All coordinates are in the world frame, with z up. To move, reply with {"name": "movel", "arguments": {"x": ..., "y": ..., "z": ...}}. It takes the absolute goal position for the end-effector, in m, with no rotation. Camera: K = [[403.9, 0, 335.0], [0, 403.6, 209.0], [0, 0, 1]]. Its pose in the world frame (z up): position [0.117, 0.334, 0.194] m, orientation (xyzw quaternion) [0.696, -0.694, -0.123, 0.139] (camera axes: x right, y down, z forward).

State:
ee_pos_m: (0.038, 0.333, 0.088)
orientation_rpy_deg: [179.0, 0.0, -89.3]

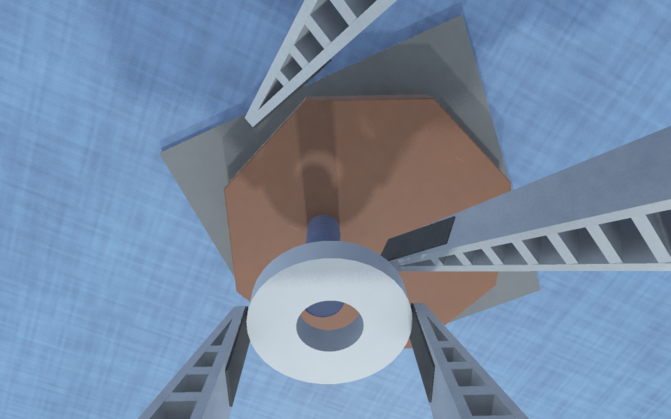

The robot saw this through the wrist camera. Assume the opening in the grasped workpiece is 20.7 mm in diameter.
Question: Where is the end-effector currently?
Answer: (0.038, 0.333, 0.088)
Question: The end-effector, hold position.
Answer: {"name": "movel", "arguments": {"x": 0.038, "y": 0.333, "z": 0.088}}
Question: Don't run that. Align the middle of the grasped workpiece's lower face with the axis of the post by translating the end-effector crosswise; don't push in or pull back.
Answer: {"name": "movel", "arguments": {"x": 0.038, "y": 0.335, "z": 0.088}}
